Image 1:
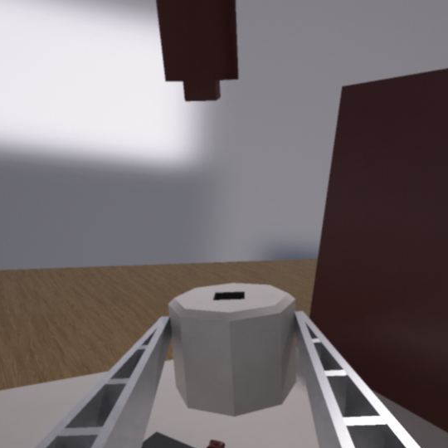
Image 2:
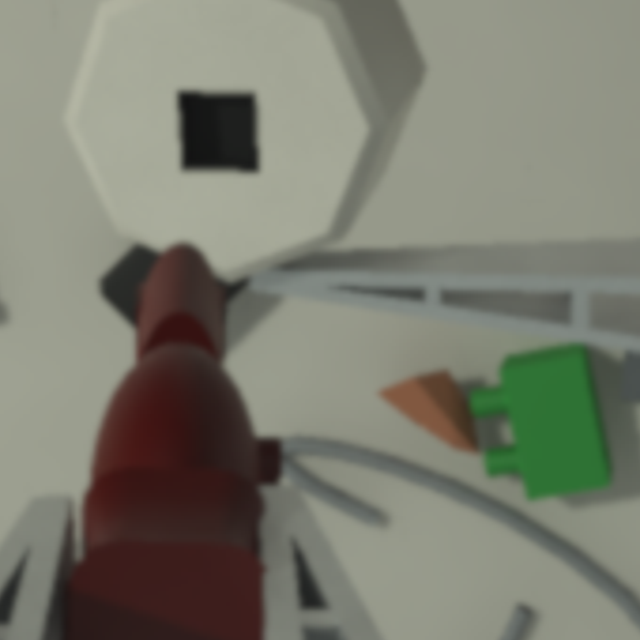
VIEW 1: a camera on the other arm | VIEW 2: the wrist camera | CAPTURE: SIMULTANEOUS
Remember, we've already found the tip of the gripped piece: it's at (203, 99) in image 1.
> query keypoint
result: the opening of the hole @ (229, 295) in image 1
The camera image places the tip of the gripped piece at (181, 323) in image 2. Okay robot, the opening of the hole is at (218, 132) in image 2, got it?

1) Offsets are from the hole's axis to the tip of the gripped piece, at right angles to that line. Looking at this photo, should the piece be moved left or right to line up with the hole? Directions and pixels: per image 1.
It should be moved right.
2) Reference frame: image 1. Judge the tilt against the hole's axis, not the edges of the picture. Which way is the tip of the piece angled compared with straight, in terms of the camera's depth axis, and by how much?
Away from the camera, 15.1°
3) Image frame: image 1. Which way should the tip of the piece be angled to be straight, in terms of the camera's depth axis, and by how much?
Toward the camera, 15.1°
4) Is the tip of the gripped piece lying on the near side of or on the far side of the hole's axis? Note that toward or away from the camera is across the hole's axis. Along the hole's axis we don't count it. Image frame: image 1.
Near side
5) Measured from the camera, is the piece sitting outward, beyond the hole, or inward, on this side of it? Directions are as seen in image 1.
Inward
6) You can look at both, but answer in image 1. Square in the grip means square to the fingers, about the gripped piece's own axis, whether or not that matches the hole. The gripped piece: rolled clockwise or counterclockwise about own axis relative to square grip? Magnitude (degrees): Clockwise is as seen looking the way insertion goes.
Clockwise, 4.9°
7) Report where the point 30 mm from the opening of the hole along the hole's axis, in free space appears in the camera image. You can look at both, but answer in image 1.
(225, 213)
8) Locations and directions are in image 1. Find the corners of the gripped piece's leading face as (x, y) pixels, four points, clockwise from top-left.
(185, 101), (191, 99), (219, 98), (215, 100)
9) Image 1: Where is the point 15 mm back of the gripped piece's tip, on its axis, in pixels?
(198, 41)
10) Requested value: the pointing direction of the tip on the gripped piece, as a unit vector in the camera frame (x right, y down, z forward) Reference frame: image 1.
[0.03, 0.86, 0.50]
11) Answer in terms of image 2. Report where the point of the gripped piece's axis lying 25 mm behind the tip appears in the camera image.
(178, 411)
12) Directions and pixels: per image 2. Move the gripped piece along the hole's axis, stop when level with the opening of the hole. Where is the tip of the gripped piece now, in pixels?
(307, 162)
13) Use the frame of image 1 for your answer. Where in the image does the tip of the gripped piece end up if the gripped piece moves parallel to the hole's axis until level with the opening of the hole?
(215, 305)
